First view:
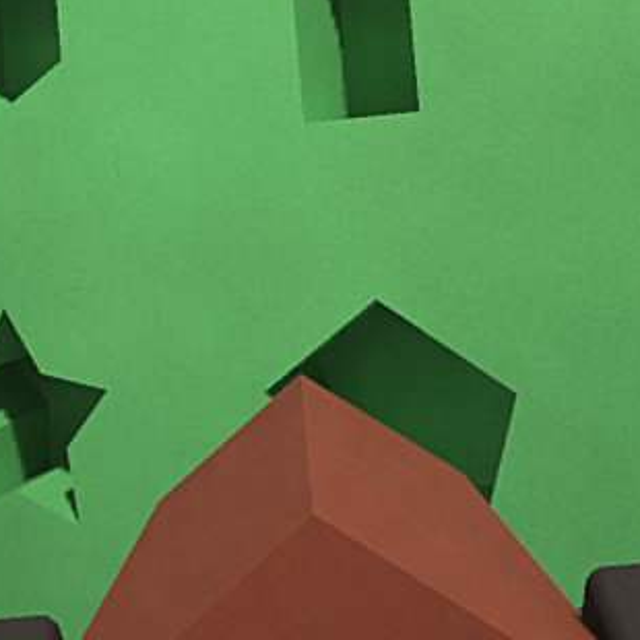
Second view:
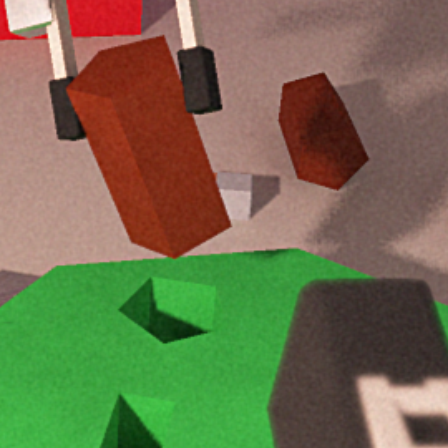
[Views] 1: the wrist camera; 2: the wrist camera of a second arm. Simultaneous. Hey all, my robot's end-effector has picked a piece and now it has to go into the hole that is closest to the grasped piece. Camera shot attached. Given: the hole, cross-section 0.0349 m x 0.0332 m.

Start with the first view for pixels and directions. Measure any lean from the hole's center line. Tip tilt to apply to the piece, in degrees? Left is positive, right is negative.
-19°
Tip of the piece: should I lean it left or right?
Right.
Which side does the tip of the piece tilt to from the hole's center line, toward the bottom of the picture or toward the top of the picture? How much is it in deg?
down, 8 degrees
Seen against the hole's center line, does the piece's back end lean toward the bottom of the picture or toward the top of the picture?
up
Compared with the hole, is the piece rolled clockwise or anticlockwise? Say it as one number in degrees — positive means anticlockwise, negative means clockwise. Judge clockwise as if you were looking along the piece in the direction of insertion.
+2
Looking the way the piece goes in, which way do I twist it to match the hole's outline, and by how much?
Clockwise, 2°
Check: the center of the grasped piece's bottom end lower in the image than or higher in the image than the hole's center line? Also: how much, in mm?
lower, 1 mm
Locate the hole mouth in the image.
(388, 435)
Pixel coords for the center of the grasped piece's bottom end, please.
(315, 539)
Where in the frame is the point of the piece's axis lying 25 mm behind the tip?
(324, 635)
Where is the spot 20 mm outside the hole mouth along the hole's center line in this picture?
(347, 487)
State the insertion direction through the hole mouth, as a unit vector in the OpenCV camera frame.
[0.35, 0.00, 0.94]
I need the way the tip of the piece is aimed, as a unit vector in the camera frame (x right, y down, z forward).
[0.02, 0.13, 0.99]
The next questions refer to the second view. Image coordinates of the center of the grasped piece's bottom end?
(183, 224)
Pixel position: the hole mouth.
(175, 308)
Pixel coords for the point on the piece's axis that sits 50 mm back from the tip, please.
(128, 83)
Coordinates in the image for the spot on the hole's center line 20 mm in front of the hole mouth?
(178, 256)
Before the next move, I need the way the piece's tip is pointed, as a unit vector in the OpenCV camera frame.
[0.36, 0.75, 0.55]
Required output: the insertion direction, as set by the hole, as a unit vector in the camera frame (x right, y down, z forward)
[0.00, 0.82, 0.58]
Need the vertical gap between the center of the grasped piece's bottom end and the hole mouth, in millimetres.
31 mm
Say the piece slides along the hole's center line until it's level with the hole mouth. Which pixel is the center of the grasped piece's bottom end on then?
(177, 305)
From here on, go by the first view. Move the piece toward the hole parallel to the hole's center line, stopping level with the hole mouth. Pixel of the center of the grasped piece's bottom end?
(385, 445)
